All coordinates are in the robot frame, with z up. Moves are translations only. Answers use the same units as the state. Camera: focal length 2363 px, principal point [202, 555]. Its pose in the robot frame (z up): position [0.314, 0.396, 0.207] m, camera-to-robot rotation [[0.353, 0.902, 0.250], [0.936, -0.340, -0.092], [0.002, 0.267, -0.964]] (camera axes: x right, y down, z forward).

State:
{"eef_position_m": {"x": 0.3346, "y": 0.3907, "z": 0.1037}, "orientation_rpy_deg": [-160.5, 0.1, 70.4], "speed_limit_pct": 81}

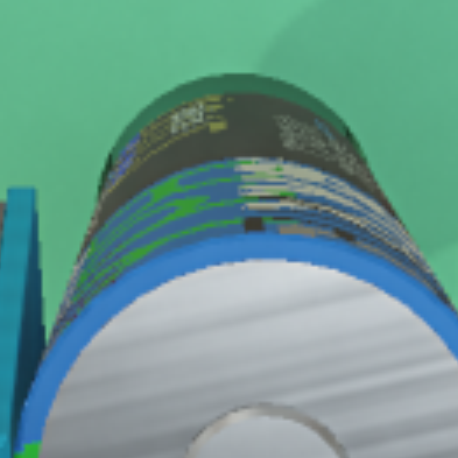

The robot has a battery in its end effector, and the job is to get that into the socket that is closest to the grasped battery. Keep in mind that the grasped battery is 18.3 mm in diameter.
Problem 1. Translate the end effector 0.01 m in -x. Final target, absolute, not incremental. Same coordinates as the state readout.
{"x": 0.3246, "y": 0.3907, "z": 0.1037}

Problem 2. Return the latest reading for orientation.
[-160.5, 0.1, 70.4]
